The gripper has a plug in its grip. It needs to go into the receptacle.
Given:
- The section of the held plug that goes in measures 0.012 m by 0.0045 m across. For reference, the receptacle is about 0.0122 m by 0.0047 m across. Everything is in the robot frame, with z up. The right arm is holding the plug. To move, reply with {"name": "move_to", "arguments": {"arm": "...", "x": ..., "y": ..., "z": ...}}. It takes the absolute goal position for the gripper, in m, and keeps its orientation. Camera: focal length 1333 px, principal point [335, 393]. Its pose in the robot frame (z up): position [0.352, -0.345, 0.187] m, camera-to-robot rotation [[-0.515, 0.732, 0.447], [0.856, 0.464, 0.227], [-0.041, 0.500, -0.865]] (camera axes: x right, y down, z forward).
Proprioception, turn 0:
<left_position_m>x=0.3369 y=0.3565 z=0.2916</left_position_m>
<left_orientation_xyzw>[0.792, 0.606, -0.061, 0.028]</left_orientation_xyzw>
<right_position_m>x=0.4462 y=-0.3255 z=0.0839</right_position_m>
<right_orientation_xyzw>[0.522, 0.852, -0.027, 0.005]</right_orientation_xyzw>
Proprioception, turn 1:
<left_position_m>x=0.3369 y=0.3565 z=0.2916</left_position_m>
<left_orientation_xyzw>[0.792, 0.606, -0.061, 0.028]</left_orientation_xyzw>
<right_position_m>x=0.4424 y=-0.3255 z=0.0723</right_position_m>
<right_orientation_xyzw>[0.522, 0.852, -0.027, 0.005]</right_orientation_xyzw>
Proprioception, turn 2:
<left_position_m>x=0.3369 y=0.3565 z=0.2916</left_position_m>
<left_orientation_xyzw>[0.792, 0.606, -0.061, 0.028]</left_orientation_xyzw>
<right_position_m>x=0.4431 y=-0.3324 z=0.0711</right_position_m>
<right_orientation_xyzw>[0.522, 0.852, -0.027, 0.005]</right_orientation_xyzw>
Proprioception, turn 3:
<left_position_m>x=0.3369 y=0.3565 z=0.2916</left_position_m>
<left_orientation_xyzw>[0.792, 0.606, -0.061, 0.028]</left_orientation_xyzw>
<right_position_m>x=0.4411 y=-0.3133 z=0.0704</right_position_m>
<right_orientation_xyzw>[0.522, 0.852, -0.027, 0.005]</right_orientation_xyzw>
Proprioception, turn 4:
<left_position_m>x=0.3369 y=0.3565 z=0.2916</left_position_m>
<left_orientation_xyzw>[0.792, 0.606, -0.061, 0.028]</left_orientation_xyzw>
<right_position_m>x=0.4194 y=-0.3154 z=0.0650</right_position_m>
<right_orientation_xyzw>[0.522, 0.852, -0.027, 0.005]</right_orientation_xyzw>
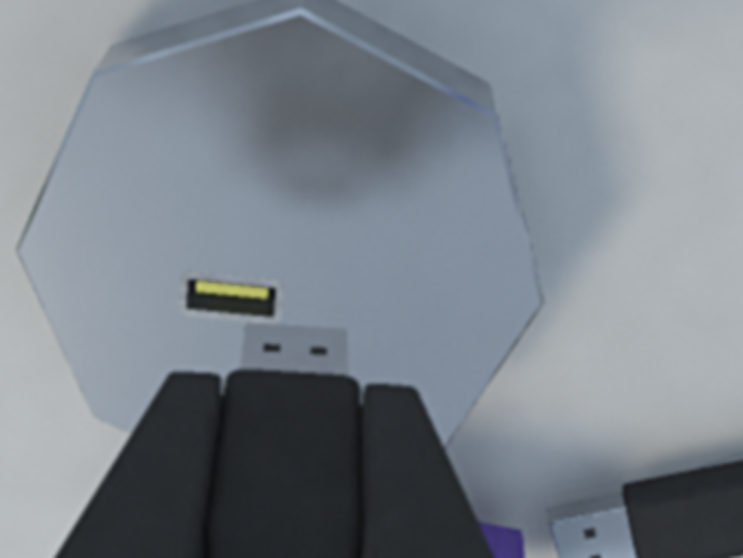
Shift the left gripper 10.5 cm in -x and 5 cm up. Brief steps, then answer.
Now at x=0.3369 y=0.3565 z=0.2916
Move by x=-0.1050 y=0.0000 z=0.0500
x: 0.3369 - 0.1050 = 0.2319
y: 0.3565 + 0.0000 = 0.3565
z: 0.2916 + 0.0500 = 0.3416
Final answer: {"name": "move_to", "arguments": {"arm": "left", "x": 0.2319, "y": 0.3565, "z": 0.3416}}
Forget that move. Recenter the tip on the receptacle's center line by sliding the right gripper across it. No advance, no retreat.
{"name": "move_to", "arguments": {"arm": "right", "x": 0.4305, "y": -0.3211, "z": 0.0650}}
